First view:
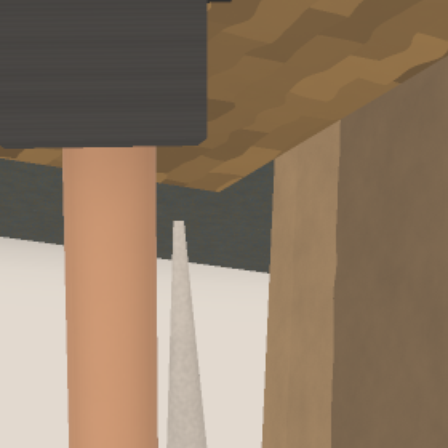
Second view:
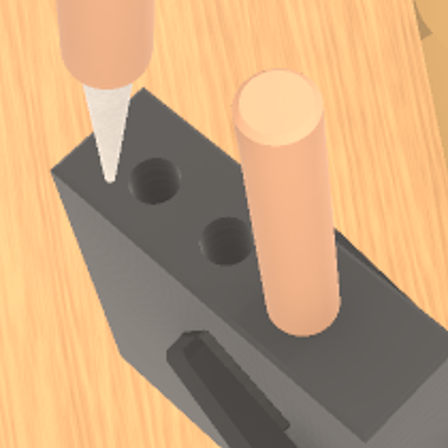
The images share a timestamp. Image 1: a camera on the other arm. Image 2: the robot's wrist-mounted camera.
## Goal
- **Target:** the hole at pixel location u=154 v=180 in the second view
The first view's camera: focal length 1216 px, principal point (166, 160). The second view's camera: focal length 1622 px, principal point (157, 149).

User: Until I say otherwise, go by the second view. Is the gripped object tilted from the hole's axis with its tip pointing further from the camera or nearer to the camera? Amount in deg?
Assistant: 12 degrees further

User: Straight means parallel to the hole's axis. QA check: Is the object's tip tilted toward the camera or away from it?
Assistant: The tip is tilted 12° away from the camera.

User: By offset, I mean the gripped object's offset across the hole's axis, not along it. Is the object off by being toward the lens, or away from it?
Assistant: Toward the lens, 9.7 mm.

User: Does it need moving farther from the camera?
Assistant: Yes.
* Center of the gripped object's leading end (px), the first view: (178, 220)
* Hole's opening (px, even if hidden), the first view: (106, 79)
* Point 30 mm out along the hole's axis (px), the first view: (109, 267)
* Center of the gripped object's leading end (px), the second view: (110, 177)
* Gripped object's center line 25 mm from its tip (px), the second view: (108, 118)
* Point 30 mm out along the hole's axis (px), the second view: (129, 86)
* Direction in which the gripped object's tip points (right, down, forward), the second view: [-0.02, 0.35, 0.94]
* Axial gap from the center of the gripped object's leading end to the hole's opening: 2.13 cm
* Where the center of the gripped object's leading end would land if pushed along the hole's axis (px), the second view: (130, 239)
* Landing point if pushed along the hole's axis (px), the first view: (178, 83)
